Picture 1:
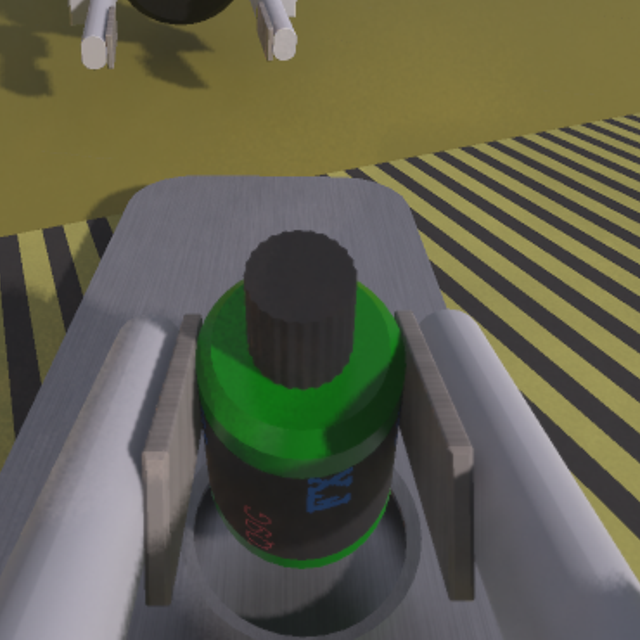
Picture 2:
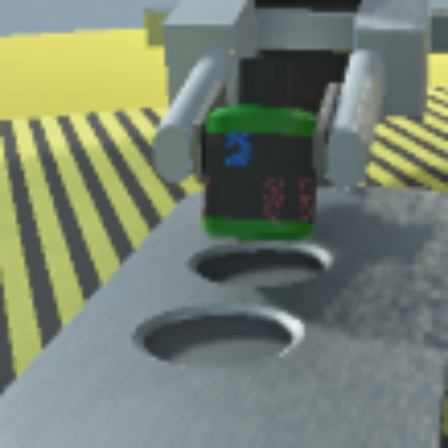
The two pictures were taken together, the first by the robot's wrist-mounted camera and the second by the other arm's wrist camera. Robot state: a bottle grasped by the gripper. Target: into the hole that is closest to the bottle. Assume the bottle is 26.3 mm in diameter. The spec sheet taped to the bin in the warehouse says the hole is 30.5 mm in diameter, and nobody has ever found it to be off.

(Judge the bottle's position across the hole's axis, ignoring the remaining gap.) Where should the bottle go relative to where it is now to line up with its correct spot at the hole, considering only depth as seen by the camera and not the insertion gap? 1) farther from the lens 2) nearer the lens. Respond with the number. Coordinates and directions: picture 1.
2

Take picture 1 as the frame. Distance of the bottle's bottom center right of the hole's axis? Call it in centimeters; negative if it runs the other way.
-0.01

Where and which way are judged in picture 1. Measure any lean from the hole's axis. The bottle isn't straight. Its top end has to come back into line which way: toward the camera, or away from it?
away

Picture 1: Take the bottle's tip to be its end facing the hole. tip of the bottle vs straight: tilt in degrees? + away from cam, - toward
+18°
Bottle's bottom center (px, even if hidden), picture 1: (299, 467)
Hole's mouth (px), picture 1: (299, 516)
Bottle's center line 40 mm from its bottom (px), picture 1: (300, 283)
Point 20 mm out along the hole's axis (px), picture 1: (301, 397)
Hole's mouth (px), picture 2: (260, 261)
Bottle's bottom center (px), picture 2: (257, 240)
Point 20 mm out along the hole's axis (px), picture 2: (257, 179)
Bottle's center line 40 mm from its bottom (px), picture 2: (265, 68)
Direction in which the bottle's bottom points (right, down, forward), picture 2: [-0.05, 1.00, -0.09]
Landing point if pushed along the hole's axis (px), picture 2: (258, 265)
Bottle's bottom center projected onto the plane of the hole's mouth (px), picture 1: (299, 501)
